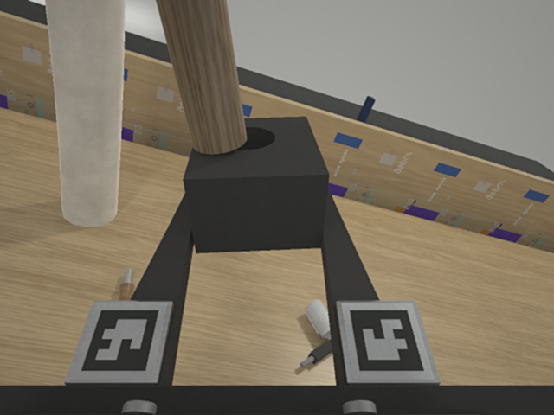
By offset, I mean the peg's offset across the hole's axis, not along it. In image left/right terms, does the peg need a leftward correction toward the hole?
No
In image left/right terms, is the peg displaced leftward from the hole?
Yes
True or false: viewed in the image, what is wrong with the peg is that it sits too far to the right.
False
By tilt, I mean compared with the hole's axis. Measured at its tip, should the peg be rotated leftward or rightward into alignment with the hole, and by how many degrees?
Leftward, 5.2°
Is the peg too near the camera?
Yes
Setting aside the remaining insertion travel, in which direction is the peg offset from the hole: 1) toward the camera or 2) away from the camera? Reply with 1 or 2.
1
